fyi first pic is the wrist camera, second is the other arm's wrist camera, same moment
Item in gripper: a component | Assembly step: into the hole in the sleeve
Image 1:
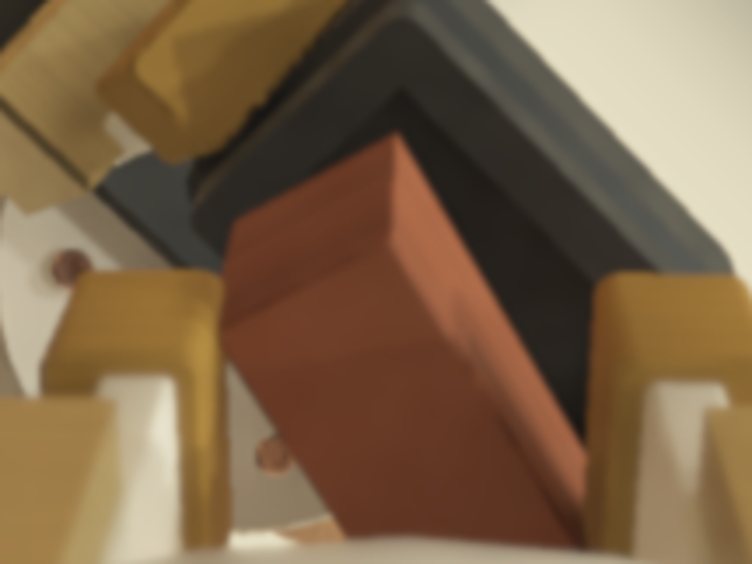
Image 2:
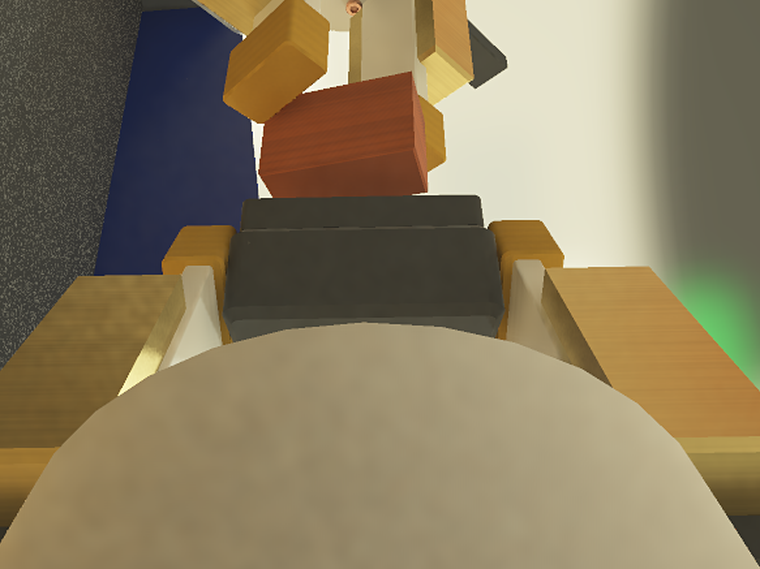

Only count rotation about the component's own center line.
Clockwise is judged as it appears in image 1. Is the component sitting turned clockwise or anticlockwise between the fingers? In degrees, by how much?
Anticlockwise, 30°
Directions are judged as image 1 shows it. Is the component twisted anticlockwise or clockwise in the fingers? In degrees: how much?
Anticlockwise, 30°
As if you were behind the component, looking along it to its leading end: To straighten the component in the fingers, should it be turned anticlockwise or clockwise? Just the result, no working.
Clockwise
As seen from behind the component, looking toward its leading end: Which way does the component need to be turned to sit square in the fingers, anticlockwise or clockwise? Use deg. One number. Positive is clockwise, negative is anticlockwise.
30
